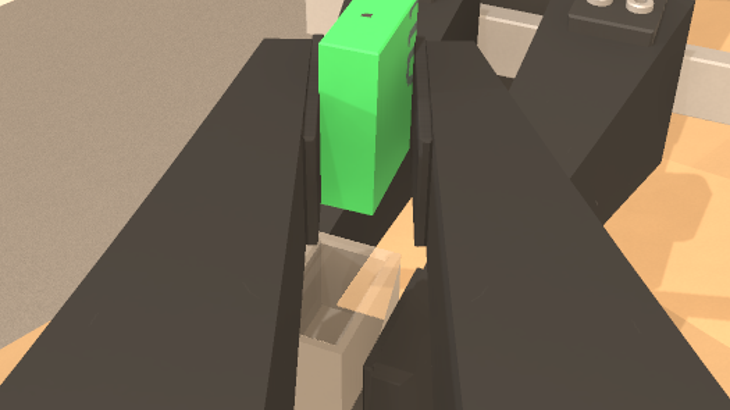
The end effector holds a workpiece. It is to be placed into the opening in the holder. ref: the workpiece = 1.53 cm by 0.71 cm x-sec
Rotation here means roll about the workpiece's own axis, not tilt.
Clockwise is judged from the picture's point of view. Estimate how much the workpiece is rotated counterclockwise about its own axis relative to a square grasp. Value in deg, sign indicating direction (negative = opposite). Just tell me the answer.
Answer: -18
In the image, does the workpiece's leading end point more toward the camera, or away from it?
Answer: Away
